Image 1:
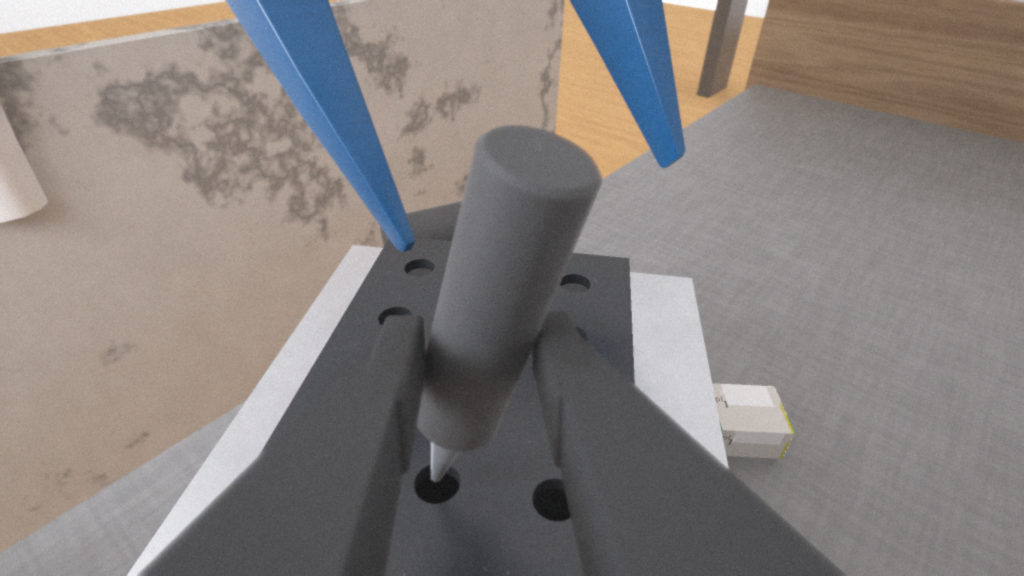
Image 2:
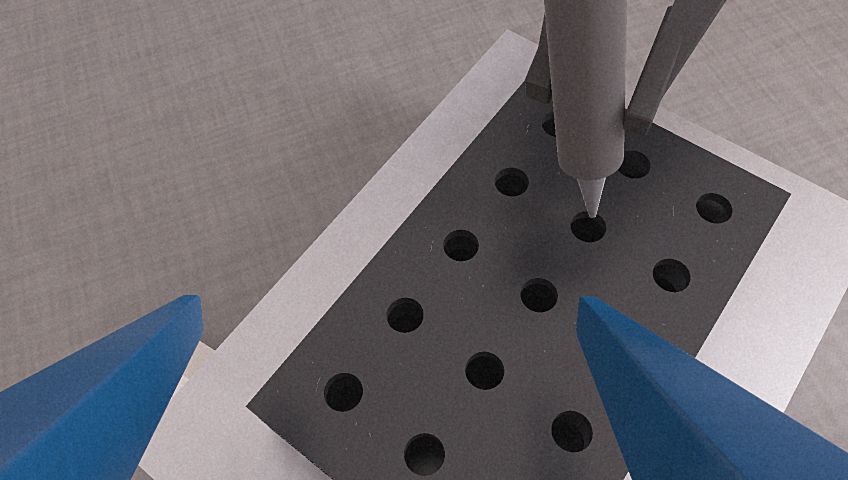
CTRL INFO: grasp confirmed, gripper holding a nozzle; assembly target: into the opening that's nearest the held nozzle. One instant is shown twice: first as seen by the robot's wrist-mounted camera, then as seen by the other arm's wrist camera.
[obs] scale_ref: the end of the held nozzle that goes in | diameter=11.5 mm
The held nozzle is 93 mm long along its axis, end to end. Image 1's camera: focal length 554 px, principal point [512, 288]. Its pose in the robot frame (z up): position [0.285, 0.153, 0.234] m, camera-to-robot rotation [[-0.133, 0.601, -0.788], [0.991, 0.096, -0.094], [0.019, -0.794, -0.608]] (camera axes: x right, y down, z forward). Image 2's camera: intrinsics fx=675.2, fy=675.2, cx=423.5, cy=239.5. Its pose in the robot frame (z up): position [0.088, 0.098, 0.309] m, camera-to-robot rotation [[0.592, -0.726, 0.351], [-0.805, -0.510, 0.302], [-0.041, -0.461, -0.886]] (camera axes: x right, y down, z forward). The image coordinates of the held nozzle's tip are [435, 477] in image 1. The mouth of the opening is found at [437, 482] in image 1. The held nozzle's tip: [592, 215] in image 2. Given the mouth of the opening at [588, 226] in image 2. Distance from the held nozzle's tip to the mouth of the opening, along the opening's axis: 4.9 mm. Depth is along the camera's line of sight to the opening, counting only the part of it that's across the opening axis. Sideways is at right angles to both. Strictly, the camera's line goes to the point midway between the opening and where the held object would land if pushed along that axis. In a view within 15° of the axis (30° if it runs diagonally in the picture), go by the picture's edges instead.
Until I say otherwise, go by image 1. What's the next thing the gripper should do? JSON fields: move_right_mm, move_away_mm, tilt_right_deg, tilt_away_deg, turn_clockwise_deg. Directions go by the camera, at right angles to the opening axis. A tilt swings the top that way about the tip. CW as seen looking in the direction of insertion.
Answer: {"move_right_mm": 0.2, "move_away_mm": 1.8, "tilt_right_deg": -13, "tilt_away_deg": 7, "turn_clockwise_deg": 0}
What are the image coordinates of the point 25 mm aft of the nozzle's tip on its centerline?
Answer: [454, 421]
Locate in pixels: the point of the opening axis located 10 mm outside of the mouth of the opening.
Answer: [434, 459]
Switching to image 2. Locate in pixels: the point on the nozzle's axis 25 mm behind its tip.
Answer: [590, 164]
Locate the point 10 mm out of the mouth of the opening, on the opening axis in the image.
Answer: [593, 211]
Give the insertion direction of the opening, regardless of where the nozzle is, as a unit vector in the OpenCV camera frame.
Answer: [0.04, 0.46, 0.89]
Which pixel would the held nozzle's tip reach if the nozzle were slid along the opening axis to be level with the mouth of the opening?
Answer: [589, 222]
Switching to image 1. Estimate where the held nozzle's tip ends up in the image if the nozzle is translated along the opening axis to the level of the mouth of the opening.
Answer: [437, 488]
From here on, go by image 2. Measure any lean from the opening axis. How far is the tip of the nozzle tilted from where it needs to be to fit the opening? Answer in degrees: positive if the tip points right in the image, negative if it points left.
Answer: +13°
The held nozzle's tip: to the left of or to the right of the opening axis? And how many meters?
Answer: 0.0000 m
